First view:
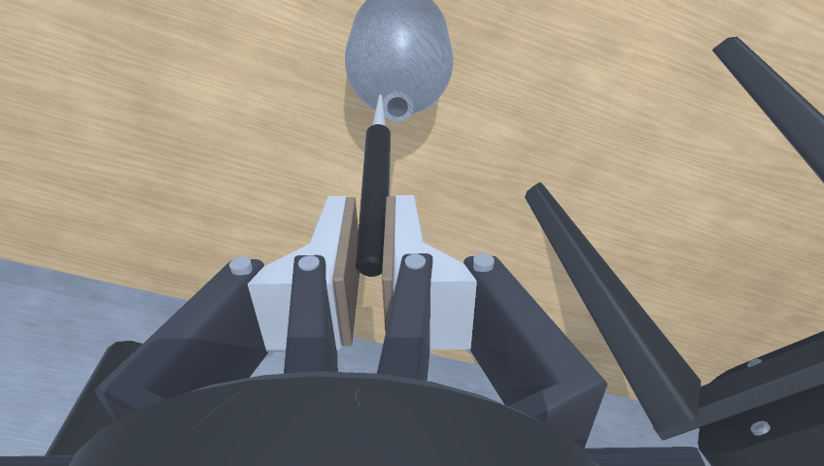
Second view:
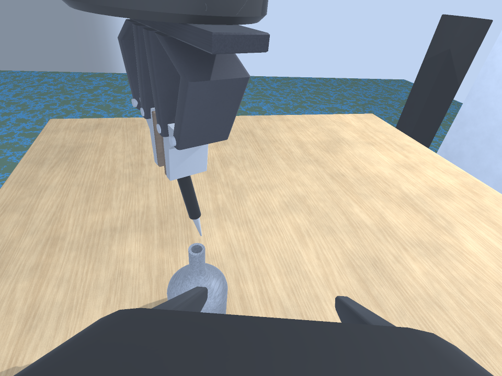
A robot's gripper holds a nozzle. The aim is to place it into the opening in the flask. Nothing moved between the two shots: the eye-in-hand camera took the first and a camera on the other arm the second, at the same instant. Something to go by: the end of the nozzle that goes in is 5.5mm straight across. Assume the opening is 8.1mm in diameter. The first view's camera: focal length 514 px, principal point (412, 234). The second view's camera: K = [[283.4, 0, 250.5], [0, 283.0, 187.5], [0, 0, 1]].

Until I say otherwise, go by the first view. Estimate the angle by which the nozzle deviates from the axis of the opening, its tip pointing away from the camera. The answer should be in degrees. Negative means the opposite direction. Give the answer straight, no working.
-11.3
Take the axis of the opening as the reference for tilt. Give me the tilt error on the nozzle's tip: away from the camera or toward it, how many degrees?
Toward the camera, 11.3°
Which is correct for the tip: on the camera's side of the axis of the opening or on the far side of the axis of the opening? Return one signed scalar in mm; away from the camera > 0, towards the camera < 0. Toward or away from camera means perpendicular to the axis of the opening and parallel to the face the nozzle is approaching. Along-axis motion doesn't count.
-6.2
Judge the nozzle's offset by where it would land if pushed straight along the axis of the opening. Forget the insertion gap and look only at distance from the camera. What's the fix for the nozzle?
Move it away from the camera.
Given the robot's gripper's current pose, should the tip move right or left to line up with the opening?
Right
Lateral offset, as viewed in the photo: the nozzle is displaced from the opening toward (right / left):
Left
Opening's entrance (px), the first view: (397, 107)
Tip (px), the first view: (380, 95)
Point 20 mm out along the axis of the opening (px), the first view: (396, 130)
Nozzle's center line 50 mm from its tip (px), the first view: (375, 190)
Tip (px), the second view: (201, 235)
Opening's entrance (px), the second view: (196, 249)
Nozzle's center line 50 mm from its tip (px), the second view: (186, 185)
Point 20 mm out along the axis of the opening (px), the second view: (196, 229)
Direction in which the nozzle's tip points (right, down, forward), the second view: [0.07, 0.74, 0.67]
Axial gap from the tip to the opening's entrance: 5.2 mm
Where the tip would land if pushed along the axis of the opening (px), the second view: (201, 240)
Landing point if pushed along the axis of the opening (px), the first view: (381, 90)
